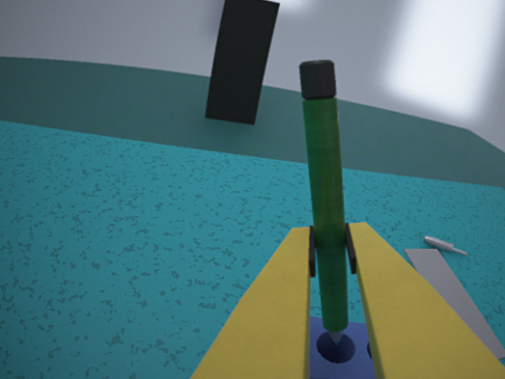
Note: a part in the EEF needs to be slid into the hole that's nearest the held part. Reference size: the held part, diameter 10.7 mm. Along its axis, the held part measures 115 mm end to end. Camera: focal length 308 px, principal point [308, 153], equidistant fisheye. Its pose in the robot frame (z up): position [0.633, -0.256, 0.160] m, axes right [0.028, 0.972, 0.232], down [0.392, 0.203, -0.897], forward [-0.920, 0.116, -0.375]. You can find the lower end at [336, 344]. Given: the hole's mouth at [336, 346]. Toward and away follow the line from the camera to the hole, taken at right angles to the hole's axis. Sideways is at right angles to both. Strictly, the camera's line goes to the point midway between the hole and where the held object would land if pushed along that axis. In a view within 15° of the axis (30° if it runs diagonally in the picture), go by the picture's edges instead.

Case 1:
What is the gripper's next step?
Tilt the part's back end 21° right, pivoting on its lower end. Then slide it straight in.

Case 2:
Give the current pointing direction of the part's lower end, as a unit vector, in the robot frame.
[0.17, 0.31, -0.94]

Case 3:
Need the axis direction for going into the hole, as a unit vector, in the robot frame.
[0.00, 0.00, -1.00]
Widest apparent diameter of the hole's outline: 39 px
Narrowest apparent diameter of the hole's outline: 31 px
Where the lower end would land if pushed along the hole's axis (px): [335, 346]
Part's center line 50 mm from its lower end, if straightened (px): [379, 267]
